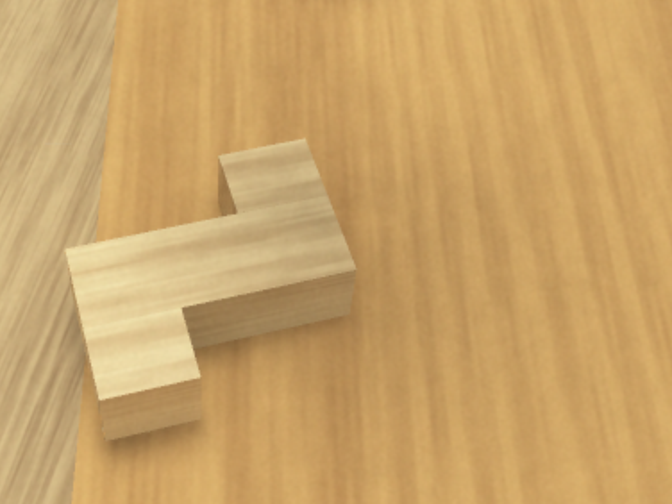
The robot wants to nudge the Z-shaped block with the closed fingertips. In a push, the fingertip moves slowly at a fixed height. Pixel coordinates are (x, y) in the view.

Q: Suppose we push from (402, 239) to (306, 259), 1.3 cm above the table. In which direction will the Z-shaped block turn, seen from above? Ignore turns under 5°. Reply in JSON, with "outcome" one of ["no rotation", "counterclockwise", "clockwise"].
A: {"outcome": "no rotation"}
